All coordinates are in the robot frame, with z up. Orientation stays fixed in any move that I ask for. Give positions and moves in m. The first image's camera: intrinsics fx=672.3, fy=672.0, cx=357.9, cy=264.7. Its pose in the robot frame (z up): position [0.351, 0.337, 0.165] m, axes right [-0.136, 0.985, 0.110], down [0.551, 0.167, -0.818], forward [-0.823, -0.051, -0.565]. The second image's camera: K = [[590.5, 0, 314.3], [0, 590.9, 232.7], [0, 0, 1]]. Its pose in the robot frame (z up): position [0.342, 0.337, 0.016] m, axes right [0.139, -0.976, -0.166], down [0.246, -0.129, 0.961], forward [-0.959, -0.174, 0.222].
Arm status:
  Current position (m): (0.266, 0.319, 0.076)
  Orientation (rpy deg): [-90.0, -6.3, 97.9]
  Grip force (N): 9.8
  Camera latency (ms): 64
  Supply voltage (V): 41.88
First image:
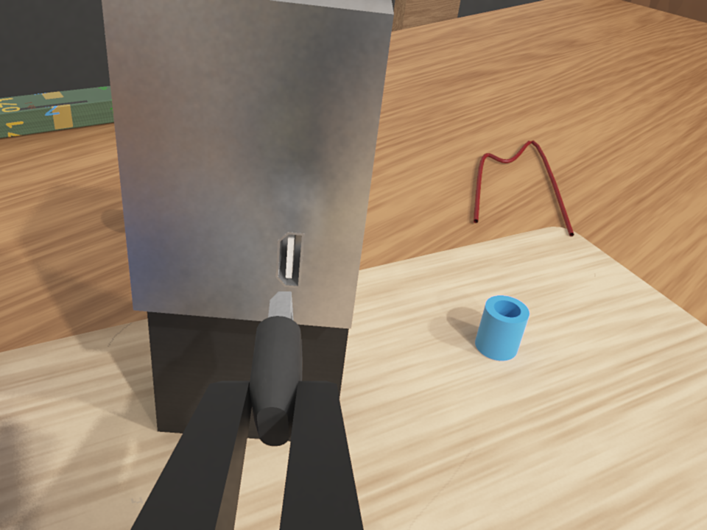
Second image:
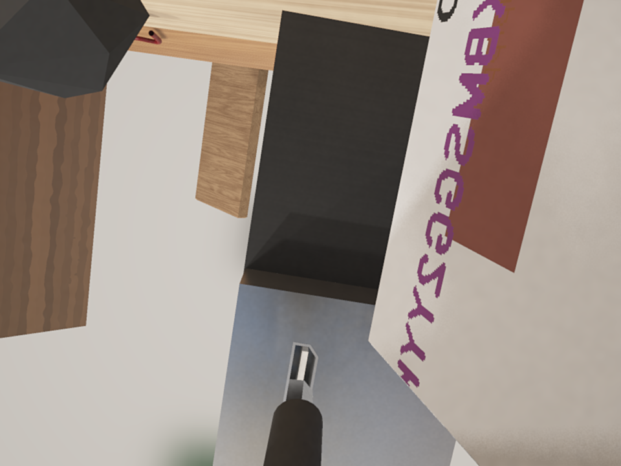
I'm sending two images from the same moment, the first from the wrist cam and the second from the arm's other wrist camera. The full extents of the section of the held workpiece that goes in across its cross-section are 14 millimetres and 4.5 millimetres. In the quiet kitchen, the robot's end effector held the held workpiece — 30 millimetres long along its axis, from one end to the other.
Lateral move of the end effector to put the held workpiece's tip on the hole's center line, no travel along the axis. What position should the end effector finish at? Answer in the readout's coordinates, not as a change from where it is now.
(0.266, 0.319, 0.078)
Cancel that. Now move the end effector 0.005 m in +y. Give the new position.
(0.266, 0.324, 0.076)
